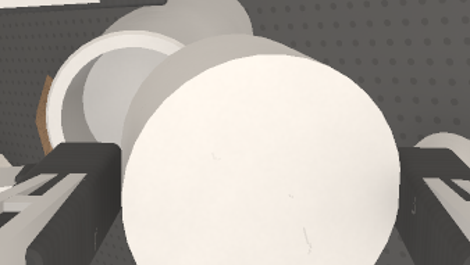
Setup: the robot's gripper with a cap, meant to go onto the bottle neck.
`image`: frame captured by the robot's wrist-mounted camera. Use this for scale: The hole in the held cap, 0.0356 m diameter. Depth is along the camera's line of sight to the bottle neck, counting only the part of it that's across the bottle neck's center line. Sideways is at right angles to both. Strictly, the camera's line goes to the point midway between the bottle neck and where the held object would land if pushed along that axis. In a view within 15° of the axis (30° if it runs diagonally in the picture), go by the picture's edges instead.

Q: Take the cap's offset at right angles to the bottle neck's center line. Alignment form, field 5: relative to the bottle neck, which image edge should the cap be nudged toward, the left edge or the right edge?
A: Left edge
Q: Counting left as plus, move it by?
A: 17.7 mm
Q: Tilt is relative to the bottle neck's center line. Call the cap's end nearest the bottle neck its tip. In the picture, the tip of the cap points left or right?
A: left
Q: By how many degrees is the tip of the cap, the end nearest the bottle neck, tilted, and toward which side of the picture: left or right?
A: 11° to the left
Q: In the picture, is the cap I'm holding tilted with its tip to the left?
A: Yes
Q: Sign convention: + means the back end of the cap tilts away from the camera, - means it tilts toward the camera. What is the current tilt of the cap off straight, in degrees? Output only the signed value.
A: -7
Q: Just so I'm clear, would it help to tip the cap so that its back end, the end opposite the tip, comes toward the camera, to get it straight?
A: No
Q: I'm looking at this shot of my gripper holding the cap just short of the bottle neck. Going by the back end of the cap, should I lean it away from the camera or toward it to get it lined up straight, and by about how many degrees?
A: Away from the camera, 7°
